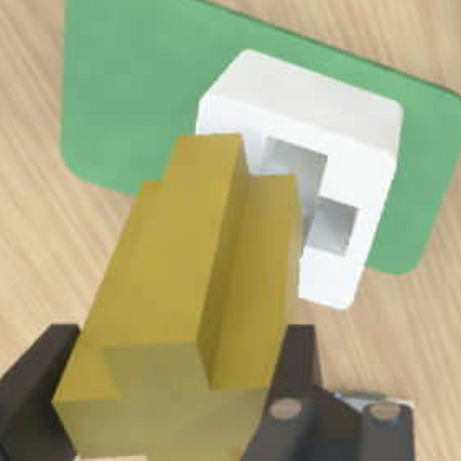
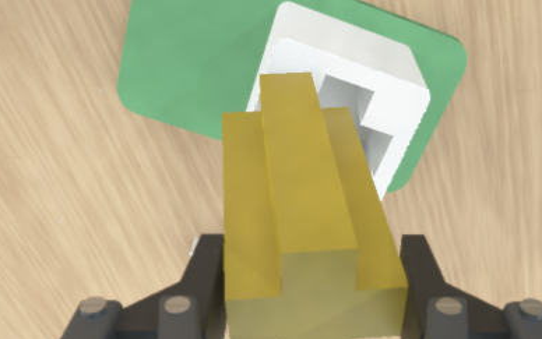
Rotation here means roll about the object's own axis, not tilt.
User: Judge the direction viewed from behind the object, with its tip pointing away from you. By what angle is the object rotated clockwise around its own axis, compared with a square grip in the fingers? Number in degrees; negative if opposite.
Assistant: 0

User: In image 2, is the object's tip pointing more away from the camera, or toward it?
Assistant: away

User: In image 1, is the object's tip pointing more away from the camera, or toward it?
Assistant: away

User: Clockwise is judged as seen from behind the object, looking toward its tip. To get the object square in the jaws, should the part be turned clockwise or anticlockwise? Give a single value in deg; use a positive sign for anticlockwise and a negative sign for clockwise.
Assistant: 0
